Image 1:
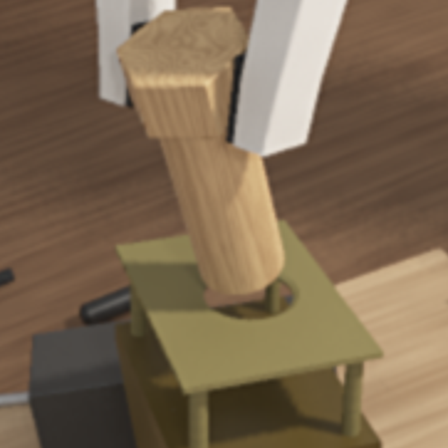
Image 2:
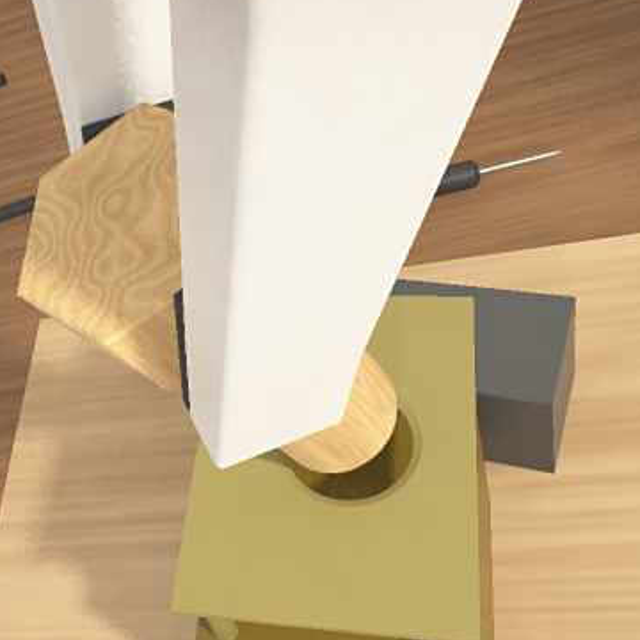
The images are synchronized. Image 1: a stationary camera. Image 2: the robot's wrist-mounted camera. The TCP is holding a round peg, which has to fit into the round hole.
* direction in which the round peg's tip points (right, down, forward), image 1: [0.22, 0.75, 0.63]
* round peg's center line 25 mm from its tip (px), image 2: (289, 369)
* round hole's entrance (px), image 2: (347, 439)
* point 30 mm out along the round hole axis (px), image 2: (340, 357)
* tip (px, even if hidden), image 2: (338, 415)
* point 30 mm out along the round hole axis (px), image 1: (250, 198)
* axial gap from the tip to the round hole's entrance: 8 mm
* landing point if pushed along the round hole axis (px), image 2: (340, 434)
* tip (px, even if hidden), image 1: (242, 267)
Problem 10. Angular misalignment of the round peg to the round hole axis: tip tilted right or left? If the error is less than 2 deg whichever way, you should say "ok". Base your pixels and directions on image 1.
right
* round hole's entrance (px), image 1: (248, 291)
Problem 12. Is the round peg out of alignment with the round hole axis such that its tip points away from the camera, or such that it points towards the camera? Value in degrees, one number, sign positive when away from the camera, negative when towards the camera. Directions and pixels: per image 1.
16
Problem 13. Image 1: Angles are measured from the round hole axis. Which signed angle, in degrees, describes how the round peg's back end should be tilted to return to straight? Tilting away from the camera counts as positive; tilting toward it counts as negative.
+16°
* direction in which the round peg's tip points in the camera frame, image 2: [0.48, 0.38, 0.79]
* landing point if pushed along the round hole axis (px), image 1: (242, 290)
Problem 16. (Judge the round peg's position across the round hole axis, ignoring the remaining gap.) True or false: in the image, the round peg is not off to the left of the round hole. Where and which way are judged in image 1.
False
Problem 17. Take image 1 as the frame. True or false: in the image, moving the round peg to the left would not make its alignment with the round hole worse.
False
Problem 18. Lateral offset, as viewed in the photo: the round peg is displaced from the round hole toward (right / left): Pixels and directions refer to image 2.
Left
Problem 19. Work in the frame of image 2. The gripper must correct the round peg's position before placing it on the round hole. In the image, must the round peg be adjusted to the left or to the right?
To the right
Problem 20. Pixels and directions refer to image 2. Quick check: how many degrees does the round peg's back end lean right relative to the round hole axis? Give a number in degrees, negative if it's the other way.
-17
